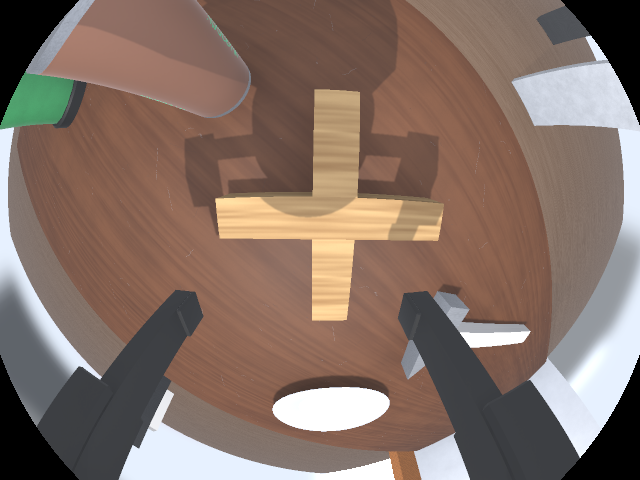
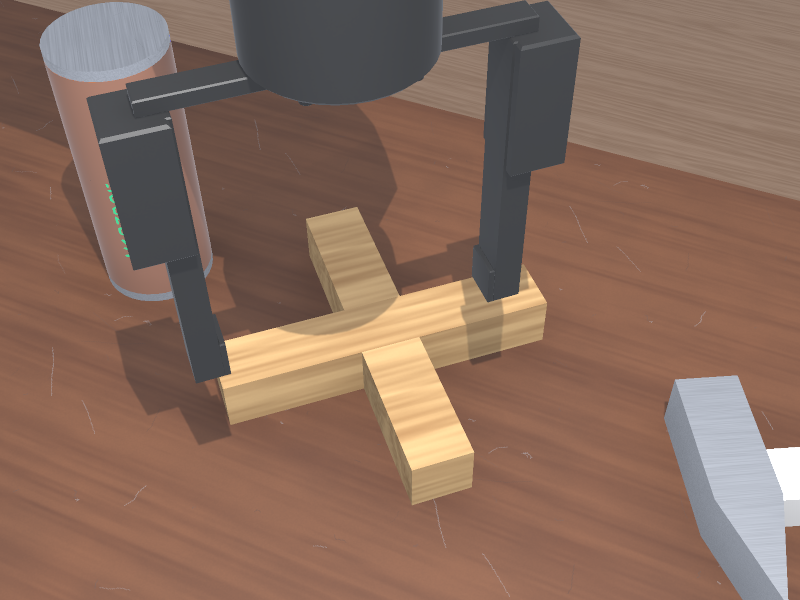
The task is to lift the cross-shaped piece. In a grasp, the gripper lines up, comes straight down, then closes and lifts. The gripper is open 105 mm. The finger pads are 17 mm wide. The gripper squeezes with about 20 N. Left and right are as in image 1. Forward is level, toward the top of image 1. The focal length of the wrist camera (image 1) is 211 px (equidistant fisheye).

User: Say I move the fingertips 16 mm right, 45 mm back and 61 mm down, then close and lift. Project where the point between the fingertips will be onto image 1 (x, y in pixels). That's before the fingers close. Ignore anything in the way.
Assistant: (324, 307)

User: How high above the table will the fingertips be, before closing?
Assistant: 8 mm

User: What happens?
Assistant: It's held firmly, and lifts cleanly.

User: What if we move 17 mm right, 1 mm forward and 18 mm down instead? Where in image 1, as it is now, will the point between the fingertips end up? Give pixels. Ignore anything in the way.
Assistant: (329, 288)

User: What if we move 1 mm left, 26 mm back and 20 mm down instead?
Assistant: (299, 323)

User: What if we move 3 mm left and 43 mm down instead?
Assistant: (296, 269)

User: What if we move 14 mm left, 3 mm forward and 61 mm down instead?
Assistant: (284, 254)

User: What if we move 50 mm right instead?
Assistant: (395, 306)

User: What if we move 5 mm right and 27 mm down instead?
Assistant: (307, 282)
